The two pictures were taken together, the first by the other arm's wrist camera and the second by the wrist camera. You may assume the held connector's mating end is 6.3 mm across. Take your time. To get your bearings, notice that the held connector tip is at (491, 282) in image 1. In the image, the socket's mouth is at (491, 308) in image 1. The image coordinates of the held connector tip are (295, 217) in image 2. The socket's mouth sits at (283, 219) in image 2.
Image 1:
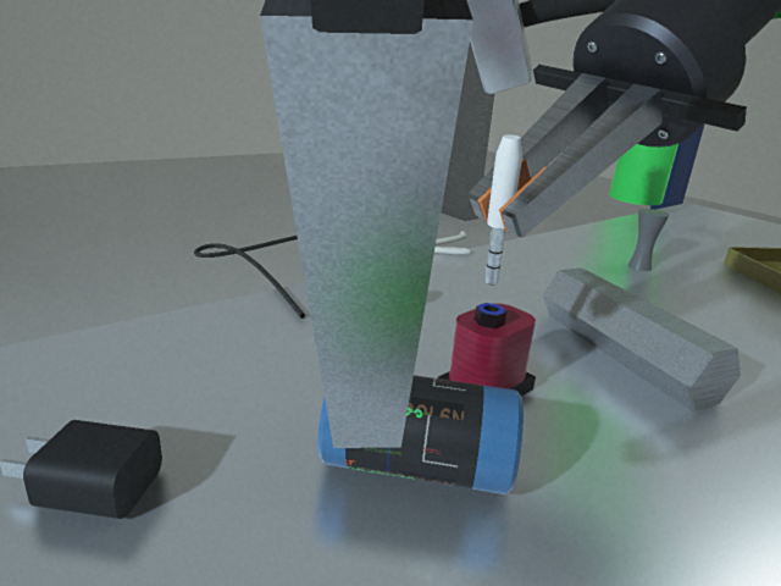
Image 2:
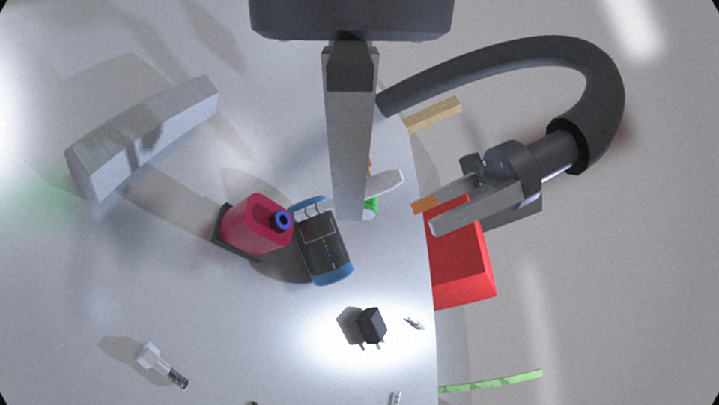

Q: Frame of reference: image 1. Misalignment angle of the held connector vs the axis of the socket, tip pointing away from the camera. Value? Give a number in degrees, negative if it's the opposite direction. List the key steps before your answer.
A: If it were straight, the held connector would be seen about 69° from end-on
It's seen about 61° from end-on
Its back end leans 69 - 61 = 8° towards the camera, so its tip points away from the camera
Final answer: +8
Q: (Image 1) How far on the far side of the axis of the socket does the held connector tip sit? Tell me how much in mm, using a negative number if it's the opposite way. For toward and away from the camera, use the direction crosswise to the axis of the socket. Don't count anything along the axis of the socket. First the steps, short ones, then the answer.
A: Image 1: tip at (491, 282), socket at (491, 308)
Image 2: tip at (295, 217), socket at (283, 219)
Let g be the gap along the axis, d the offset away from image 1's camera, and s the offset to the right in image 1
s ≈ -1.9 mm
In image 1 it looks 11.9 mm out along the axis: 0.92 g + 0.4 d = 11.9
In image 2 it looks 7.5 mm out along the axis: 0.71 g - 0.69 d + 0.11 s = 7.5
Solving: g = 12.3 mm, d = 1.5 mm
Final answer: +1.5
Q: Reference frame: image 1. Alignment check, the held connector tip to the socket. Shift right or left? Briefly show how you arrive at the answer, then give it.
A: Tip at (491, 282), socket at (491, 308)
Gap along the axis ≈ 12.3 mm
Pushed straight in, it lands at (487, 306)
Its miss has a component of 4.1 px left
Scale that way ≈ 2.15 px/mm
Offset = 4.1 / 2.15 = 1.9 mm
Final answer: right
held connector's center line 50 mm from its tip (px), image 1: (505, 179)
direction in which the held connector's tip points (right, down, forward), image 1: [-0.03, 0.85, 0.52]
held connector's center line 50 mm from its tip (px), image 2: (370, 187)
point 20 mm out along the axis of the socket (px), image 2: (305, 210)
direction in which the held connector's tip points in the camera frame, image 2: [-0.89, 0.34, 0.32]
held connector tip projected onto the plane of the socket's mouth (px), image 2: (282, 223)
